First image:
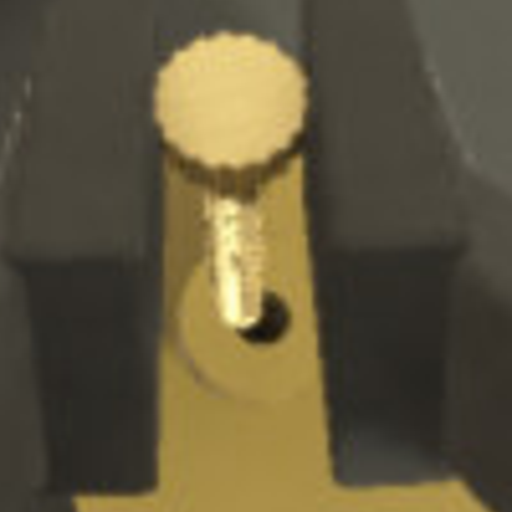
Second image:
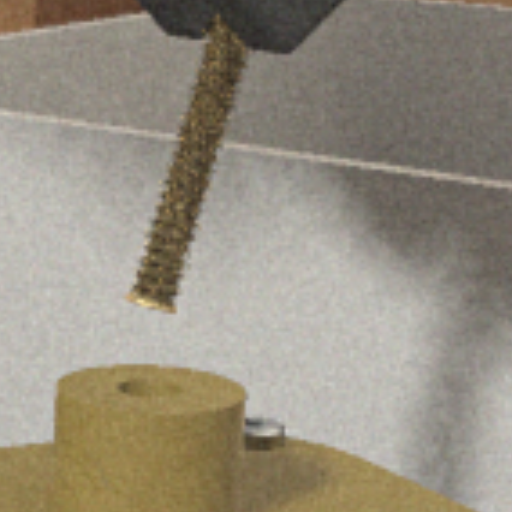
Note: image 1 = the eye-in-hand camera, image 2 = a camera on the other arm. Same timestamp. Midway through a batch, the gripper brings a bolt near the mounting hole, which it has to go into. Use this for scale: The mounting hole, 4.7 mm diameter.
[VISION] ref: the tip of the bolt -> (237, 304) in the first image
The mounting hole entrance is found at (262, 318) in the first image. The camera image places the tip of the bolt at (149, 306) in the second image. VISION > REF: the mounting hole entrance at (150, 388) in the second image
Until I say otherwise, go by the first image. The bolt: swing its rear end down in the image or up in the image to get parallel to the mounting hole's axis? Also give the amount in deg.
16° down

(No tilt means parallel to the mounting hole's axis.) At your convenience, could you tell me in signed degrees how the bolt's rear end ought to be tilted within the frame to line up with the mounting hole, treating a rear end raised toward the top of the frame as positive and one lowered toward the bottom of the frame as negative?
-16°

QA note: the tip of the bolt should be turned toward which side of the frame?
Left

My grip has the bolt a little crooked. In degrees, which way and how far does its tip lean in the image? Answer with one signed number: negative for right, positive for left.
-5°
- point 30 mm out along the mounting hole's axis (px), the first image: (301, 264)
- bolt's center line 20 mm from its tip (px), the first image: (233, 189)
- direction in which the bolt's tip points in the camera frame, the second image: [-0.27, 0.95, 0.14]
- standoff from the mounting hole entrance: 5 mm
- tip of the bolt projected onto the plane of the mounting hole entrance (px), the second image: (146, 379)
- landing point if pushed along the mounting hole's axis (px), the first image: (232, 312)
